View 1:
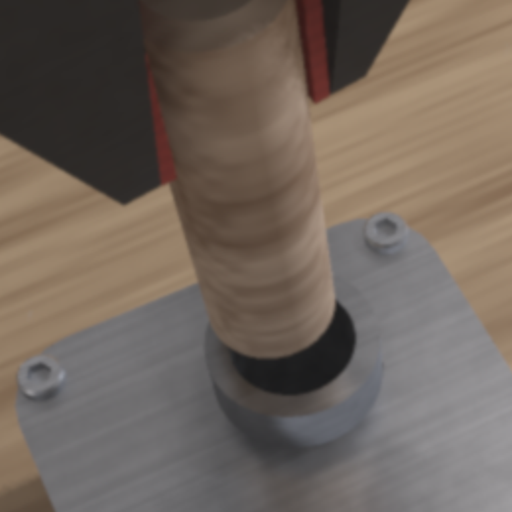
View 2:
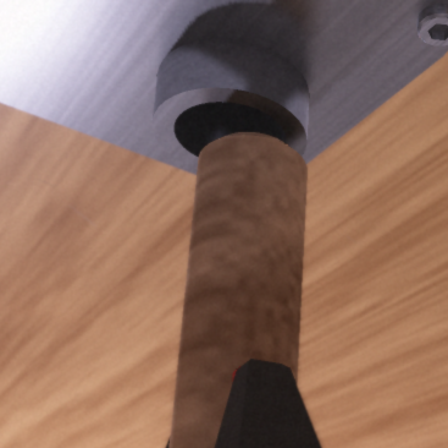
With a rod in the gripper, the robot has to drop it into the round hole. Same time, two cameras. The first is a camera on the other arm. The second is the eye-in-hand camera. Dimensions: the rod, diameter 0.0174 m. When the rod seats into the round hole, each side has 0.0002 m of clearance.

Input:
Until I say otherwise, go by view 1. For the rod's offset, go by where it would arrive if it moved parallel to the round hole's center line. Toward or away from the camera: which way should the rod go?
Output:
Toward the camera
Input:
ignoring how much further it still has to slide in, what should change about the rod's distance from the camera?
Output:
make it closer
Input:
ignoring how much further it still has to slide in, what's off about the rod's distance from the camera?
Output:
it's too far
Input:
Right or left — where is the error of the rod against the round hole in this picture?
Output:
Left
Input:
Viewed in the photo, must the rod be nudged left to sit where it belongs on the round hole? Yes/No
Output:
No
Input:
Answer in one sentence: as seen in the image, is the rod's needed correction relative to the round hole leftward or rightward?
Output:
Its needed correction is rightward.
